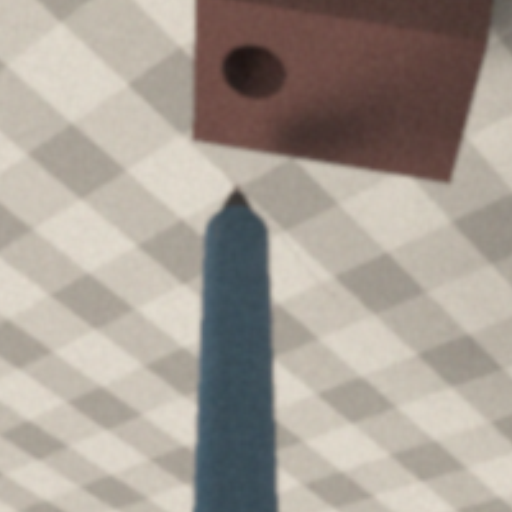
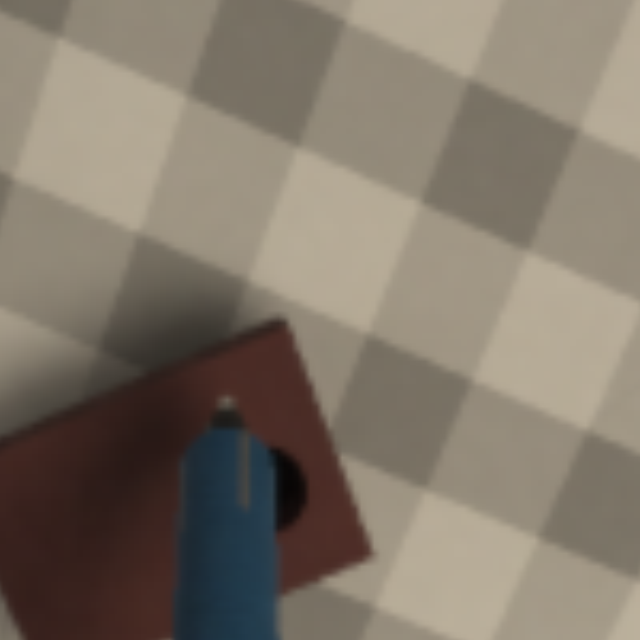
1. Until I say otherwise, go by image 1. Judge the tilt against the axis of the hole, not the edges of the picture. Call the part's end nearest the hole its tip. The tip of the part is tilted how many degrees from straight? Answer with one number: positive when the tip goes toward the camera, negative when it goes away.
-21°
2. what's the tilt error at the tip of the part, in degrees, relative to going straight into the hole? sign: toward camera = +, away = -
-21°
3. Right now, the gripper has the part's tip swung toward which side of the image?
Left
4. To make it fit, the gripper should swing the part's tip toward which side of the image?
Right
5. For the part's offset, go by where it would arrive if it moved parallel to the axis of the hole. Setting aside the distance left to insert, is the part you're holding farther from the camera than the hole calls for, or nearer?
Farther
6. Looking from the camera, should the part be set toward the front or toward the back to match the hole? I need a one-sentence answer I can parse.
It should be set toward the front.
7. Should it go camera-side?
Yes.
